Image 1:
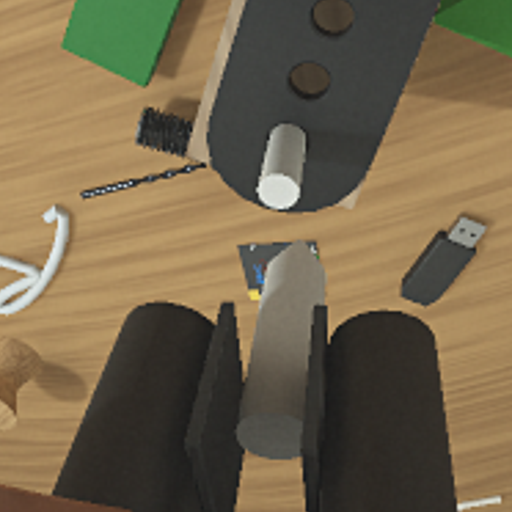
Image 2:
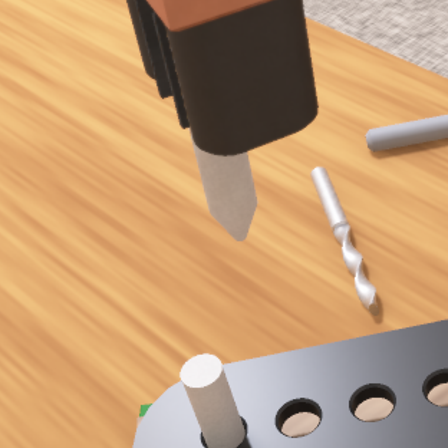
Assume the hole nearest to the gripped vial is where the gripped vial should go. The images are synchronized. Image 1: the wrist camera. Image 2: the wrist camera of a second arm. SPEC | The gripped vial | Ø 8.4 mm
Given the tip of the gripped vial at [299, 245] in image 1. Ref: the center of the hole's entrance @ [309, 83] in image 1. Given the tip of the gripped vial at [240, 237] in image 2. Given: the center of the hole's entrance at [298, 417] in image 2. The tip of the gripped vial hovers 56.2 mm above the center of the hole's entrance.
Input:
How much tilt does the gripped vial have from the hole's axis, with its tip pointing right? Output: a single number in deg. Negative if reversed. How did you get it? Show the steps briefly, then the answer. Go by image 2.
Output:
Tip at [240, 237]
10 mm back along its center line: [230, 194]
If it were straight, that would be at [228, 195]
The difference has a component of 2.8 px right
At about 5.93 px/mm, that's 2.8 / 5.93 = 0.5 mm
Its tail end leans asin(0.5 / 10) = 3° that way, so its tip points left
Answer: -3
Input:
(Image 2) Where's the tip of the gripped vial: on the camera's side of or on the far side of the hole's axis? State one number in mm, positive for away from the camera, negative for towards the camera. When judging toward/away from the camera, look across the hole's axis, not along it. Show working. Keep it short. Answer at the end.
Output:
Image 2: tip at [240, 237], hole at [298, 417]
Image 1: tip at [299, 245], hole at [309, 83]
Let g be the gap along the axis, d the offset away from image 2's camera, and s the offset to the right in image 2
s ≈ -1.0 mm
In image 2 it looks 32.9 mm out along the axis: 0.62 g + 0.79 d = 32.9
In image 1 it looks 2.3 mm across the axis (right is positive): -1.0 d + 0.04 s = 2.3
Solving: g = 56.0 mm, d = -2.3 mm
Answer: -2.3
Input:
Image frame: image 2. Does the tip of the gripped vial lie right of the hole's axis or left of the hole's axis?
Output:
left
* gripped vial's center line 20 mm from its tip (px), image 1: [288, 333]
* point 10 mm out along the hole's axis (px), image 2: [290, 388]
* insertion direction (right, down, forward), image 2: [0.12, 0.75, 0.65]
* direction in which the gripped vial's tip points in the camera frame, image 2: [0.07, 0.77, 0.64]
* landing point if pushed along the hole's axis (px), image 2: [296, 427]
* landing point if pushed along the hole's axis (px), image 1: [319, 89]
